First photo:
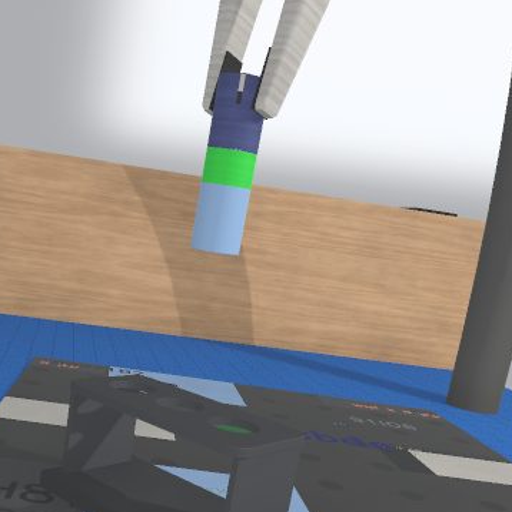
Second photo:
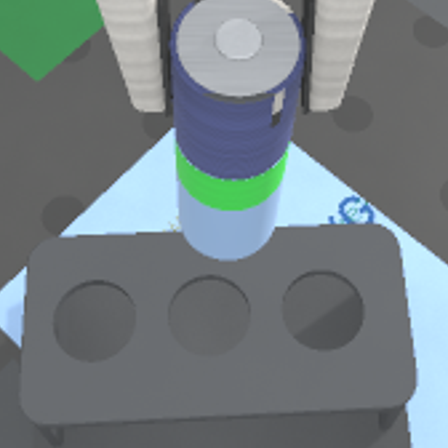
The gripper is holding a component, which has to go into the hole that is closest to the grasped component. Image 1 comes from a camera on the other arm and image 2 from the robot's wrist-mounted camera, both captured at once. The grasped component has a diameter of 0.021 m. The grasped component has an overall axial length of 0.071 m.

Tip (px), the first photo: [214, 251]
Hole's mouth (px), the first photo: [179, 404]
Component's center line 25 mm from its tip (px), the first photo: [224, 191]
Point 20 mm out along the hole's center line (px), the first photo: [186, 362]
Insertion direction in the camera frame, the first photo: [-0.14, 0.96, 0.23]
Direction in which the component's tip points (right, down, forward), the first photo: [-0.15, 0.95, 0.26]
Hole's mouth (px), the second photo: [209, 314]
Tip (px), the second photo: [227, 213]
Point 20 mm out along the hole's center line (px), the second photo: [207, 291]
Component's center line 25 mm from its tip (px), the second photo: [230, 164]
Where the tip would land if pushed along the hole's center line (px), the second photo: [230, 314]
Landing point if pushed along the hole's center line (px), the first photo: [188, 407]
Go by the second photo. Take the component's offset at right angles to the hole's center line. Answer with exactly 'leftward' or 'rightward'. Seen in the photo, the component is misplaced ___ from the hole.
rightward
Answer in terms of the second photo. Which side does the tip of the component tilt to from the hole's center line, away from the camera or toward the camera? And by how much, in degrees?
1 degree away
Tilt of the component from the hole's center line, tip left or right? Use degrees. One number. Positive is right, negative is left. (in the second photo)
-2
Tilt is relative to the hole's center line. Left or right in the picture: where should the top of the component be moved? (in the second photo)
Left
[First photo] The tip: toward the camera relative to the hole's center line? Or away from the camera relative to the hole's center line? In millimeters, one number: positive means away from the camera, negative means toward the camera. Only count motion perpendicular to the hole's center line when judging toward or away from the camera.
-3.8
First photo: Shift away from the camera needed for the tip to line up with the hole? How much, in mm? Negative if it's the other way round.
3.8
